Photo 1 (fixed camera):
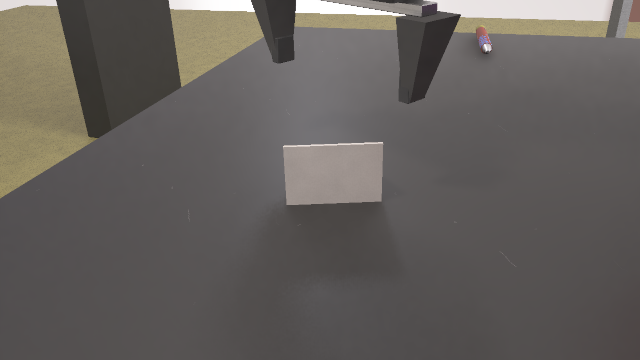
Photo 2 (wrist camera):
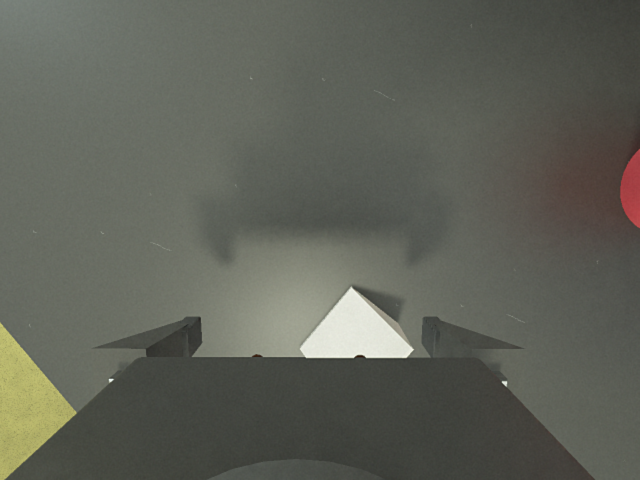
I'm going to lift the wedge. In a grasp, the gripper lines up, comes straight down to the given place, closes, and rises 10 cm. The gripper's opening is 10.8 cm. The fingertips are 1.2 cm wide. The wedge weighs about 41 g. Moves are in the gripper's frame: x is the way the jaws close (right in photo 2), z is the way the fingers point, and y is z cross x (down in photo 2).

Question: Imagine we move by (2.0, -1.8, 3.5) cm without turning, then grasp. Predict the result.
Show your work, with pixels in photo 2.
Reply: Open fingertips: (256, 276) and (438, 276)
Their height above the table: 2.1 cm
Way in: clear.
Between the pads: nothing. They close 2.1 cm to the side of it.
Answer: The fingers miss it, and close on air.
